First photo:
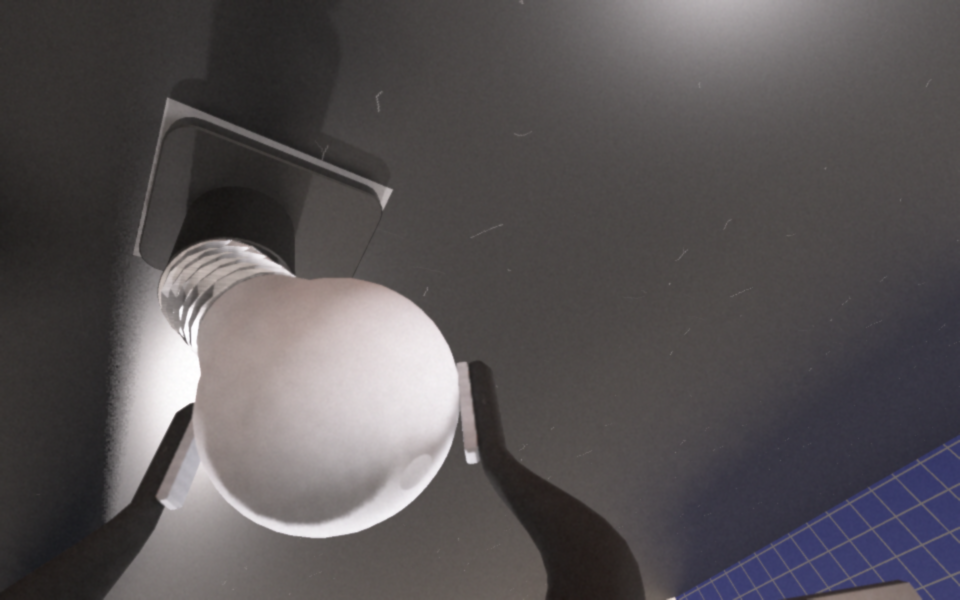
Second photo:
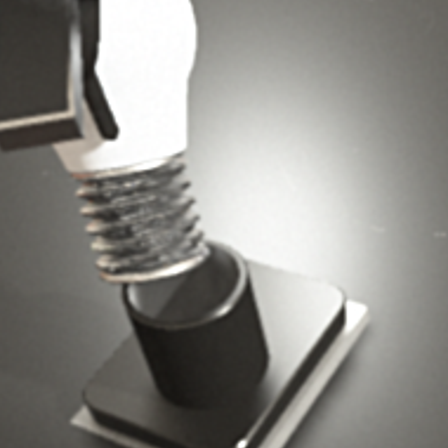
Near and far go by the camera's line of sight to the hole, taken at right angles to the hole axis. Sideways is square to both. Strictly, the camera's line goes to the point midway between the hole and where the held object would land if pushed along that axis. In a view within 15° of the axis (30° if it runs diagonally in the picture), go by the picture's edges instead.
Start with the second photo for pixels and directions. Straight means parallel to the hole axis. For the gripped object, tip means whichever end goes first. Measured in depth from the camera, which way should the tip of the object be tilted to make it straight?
Away from the camera

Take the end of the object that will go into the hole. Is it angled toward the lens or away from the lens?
Toward the lens

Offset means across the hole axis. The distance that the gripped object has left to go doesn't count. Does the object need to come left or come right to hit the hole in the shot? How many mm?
Right, 5.3 mm
